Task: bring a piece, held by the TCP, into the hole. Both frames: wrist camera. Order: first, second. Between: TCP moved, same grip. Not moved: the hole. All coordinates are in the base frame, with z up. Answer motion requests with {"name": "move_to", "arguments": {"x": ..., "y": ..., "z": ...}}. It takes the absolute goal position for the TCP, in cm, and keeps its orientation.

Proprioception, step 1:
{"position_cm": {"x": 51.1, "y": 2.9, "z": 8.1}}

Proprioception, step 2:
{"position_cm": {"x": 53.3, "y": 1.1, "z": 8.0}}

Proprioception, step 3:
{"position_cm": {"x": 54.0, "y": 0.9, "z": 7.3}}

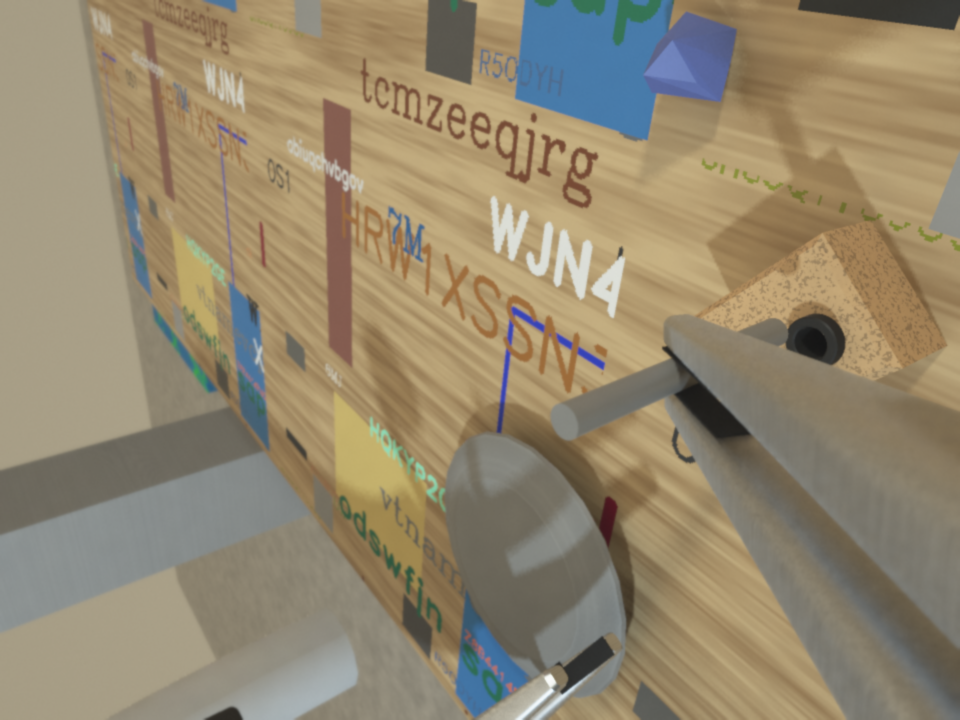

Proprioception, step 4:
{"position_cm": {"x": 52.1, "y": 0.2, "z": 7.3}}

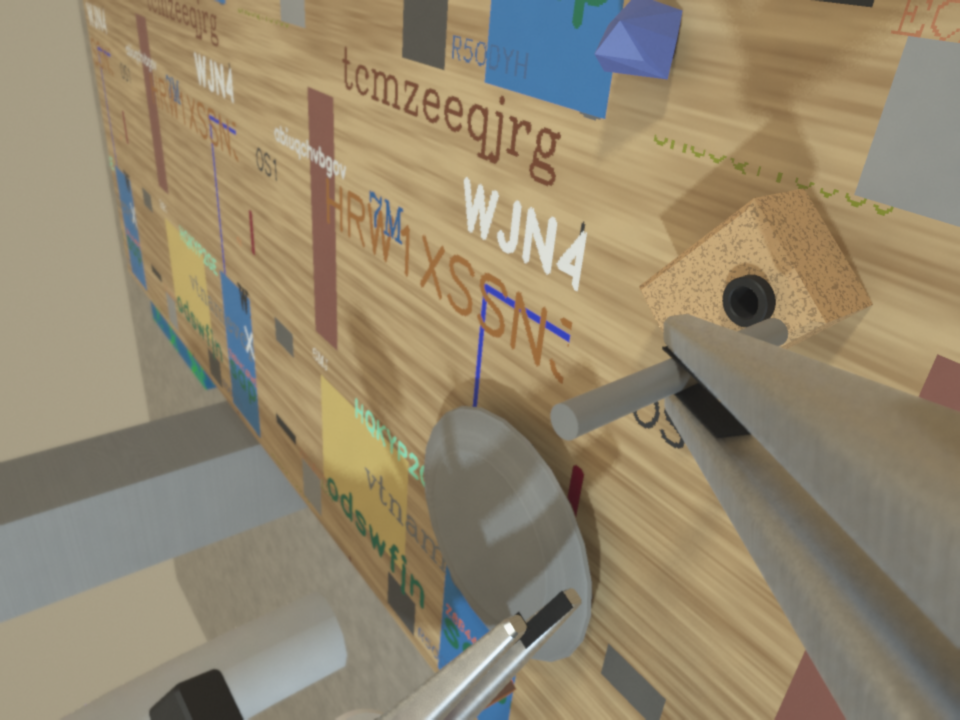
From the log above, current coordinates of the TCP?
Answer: {"x": 52.1, "y": 0.2, "z": 7.3}

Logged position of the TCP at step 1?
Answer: {"x": 51.1, "y": 2.9, "z": 8.1}

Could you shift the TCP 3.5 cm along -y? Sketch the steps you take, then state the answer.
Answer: Now at {"x": 52.1, "y": 0.2, "z": 7.3}
Move by {"x": 0.0, "y": -3.5, "z": 0.0}
x: 52.1 + 0.0 = 52.1
y: 0.2 - 3.5 = -3.3
z: 7.3 + 0.0 = 7.3
Answer: {"name": "move_to", "arguments": {"x": 52.1, "y": -3.3, "z": 7.3}}
